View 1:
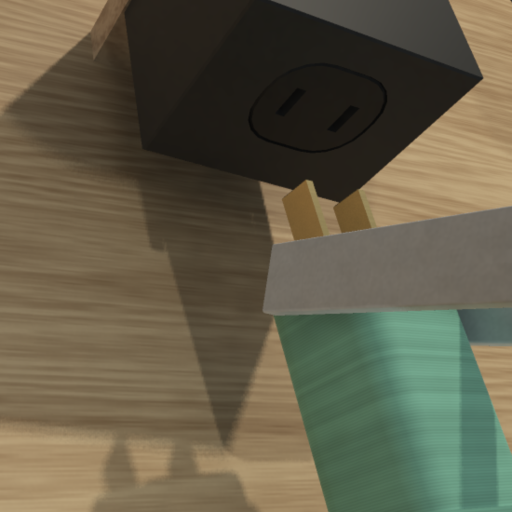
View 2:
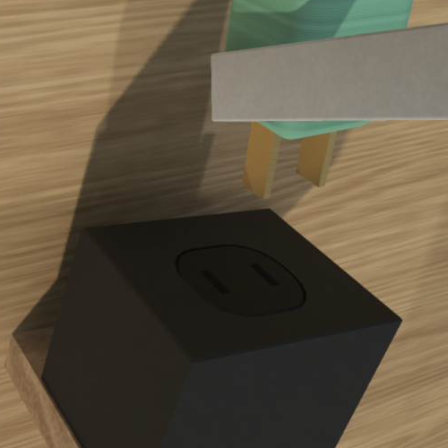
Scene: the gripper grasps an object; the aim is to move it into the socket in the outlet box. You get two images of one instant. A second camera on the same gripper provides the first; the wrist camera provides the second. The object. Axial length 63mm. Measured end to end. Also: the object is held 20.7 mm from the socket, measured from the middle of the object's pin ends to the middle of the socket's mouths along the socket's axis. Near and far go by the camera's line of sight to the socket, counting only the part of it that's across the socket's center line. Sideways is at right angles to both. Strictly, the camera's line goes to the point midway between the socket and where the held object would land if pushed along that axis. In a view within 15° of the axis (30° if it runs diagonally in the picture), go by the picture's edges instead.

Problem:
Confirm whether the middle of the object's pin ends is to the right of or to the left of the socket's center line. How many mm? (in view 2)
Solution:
1.0 mm right
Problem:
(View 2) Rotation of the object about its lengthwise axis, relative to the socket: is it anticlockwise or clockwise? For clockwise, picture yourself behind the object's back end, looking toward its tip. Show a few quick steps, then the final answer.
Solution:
Across its tip, its midline runs from (251,192) to (312,180)
Matched to the socket, that would run from (253,193) to (311,179)
So it's rolled about 3° clockwise
=> Clockwise
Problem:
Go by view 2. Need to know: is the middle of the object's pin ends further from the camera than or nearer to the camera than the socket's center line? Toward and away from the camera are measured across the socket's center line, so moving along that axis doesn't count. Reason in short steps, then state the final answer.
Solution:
View 2: tip at (282,186), socket at (240,278)
View 1: tip at (322,193), socket at (317,110)
Let g be the gap along the axis, d the offset away from view 2's camera, and s the offset to the right in view 2
s ≈ 1.0 mm
In view 2 it looks 19.3 mm out along the axis: 0.85 g + 0.53 d = 19.3
In view 1 it looks -3.0 mm across the axis (right is positive): -0.98 d + 0.18 s = -3.0
Solving: g = 20.7 mm, d = 3.2 mm
=> Further
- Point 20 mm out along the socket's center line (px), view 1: (340,189)
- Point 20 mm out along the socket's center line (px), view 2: (273,194)
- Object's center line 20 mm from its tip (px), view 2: (301,90)
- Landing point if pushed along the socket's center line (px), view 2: (248,272)
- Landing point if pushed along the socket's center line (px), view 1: (299,111)
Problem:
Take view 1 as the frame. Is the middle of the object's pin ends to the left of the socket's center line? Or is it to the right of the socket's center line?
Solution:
Left
